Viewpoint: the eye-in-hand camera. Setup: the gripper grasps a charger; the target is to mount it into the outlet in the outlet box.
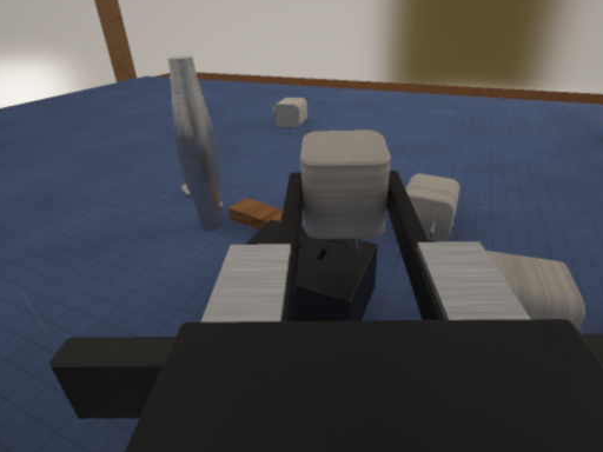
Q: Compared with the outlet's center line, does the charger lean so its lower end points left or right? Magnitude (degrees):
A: 0 degrees

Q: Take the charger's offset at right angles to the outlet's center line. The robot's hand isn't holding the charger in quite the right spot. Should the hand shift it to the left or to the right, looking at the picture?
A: It should shift it to the left.

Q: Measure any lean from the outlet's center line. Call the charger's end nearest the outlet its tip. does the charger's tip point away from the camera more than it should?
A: yes

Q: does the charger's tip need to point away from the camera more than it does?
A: no

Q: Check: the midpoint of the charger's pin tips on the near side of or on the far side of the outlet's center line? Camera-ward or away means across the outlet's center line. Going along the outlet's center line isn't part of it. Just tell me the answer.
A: near side

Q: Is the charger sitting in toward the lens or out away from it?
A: in

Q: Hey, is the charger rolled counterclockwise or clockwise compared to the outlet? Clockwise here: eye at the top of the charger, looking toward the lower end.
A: counterclockwise

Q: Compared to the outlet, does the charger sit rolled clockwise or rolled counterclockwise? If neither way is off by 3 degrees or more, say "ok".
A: counterclockwise
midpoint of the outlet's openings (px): [309, 251]
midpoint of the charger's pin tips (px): [342, 247]
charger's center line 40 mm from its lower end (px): [343, 163]
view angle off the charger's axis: 49 degrees
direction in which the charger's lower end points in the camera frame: [0.03, 0.87, 0.50]

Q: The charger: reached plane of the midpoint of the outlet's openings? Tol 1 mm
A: no
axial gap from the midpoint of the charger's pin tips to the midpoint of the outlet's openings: 7.9 mm
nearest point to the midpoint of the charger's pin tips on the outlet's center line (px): [308, 236]
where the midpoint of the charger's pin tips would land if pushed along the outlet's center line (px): [342, 262]
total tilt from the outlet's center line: 4 degrees
